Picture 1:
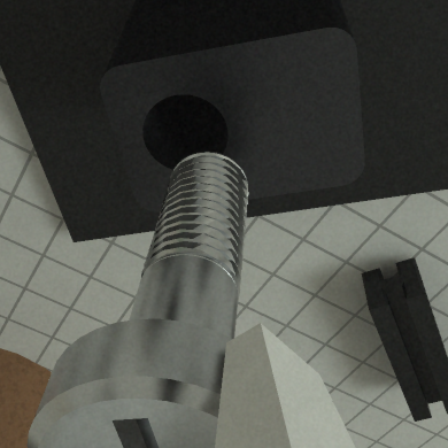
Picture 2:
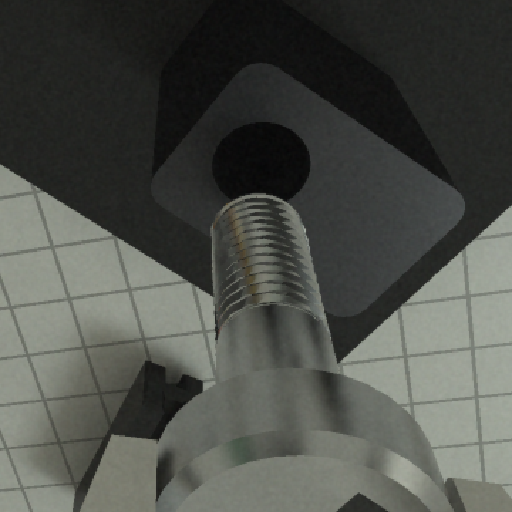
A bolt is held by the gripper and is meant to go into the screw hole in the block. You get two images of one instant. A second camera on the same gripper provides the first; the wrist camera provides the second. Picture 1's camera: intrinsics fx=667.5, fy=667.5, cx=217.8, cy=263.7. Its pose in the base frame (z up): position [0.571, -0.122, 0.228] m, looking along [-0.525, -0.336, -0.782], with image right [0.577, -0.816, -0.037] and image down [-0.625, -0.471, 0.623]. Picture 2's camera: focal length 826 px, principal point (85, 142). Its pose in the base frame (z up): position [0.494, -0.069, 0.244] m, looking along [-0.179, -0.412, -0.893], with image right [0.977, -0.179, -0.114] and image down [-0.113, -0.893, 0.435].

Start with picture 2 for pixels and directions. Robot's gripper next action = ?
Tilt the bolt's back end 3.3° away from the camera, pivoting on its leading end. Move the bolt 2.8 mm right and 9.6 mm towards the camera. Then guide it straight in.
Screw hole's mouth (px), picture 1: (185, 134)
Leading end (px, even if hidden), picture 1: (209, 185)
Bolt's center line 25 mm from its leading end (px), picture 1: (198, 244)
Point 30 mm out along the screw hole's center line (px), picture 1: (174, 200)
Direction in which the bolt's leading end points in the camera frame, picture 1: [0.08, -0.60, 0.80]
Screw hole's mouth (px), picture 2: (260, 166)
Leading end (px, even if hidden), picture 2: (257, 231)
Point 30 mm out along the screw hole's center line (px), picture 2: (272, 238)
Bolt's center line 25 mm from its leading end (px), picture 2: (266, 295)
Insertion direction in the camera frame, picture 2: [0.11, -0.43, 0.89]
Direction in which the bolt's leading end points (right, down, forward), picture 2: [0.12, -0.38, 0.92]
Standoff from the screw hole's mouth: 11.6 mm
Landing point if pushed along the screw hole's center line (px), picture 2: (253, 204)
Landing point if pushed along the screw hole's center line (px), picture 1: (211, 161)
